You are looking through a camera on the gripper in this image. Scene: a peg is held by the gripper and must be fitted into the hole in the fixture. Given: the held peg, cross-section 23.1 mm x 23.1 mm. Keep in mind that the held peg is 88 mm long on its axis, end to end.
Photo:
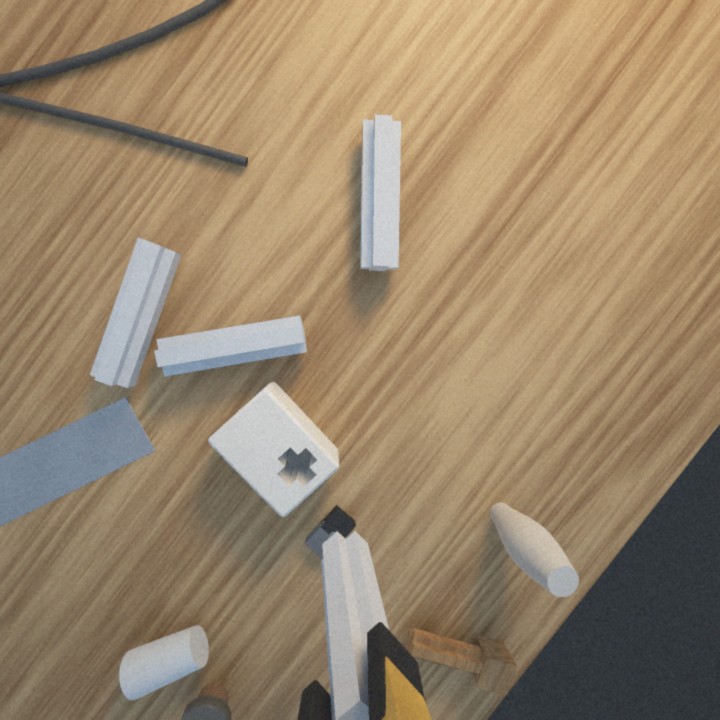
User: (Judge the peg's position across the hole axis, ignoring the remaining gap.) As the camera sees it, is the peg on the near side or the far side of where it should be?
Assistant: the far side
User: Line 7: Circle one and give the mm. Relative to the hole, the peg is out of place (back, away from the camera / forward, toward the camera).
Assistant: Back, away from the camera, 30.4 mm
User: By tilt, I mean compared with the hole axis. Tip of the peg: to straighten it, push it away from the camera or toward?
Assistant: Away
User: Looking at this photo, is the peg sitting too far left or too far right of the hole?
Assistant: It's sitting too far right.
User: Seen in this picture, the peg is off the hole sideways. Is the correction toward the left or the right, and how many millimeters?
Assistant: Toward the left, 28.8 mm
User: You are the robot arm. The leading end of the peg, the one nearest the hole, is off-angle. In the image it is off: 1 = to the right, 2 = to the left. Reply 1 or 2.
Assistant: 2
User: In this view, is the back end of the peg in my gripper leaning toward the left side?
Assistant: No
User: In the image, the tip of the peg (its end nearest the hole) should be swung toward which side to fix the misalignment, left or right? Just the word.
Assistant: right
